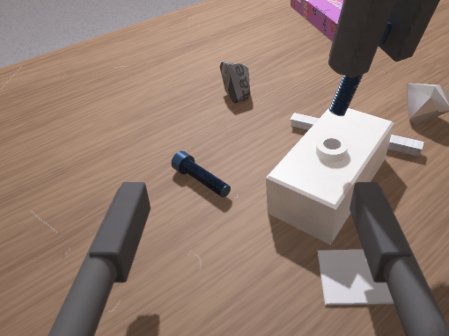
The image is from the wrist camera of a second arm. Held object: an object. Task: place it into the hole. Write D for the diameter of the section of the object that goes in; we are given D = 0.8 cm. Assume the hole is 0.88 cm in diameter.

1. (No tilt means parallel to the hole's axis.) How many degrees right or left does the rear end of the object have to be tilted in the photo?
16° left.

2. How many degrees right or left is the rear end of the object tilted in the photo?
16° right.

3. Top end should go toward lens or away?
toward

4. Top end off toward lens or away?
away

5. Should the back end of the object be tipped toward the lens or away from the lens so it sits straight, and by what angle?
Toward the lens, 15°

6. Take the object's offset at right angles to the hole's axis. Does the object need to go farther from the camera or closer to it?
Farther from the camera, by 2.0 mm.

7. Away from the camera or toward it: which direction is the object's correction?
Away from the camera.

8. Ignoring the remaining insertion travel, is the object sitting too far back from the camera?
No.
